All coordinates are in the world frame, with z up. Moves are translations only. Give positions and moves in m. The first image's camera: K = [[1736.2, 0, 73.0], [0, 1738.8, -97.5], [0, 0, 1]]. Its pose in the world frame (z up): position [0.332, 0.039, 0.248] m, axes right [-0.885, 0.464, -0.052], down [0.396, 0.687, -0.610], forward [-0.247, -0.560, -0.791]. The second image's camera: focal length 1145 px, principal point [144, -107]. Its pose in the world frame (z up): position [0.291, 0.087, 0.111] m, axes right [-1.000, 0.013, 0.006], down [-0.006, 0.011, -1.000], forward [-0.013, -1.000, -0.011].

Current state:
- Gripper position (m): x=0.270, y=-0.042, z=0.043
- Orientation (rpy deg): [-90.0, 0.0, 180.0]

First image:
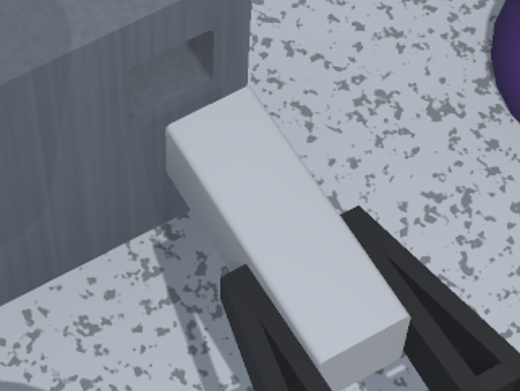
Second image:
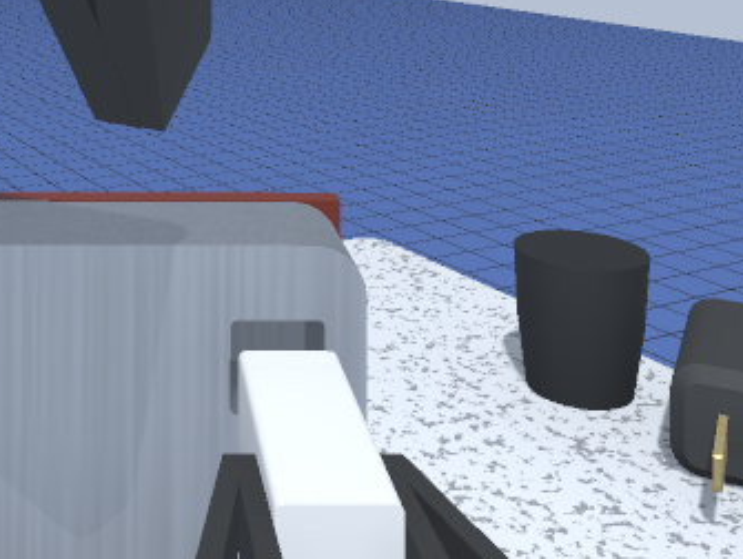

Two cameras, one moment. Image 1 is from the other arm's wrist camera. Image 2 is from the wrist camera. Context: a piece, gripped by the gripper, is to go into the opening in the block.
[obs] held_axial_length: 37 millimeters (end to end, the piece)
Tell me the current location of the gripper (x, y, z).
x=0.270, y=-0.042, z=0.043
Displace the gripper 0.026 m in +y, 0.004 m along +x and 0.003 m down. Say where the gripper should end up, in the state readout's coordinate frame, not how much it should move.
x=0.274, y=-0.016, z=0.040
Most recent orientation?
[-90.0, 0.0, 180.0]
